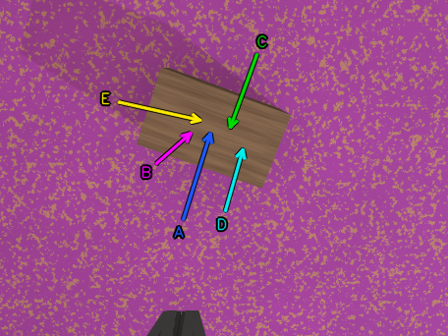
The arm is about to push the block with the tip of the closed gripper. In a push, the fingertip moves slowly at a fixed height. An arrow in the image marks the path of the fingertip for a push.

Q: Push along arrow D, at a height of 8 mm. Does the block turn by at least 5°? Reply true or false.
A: true
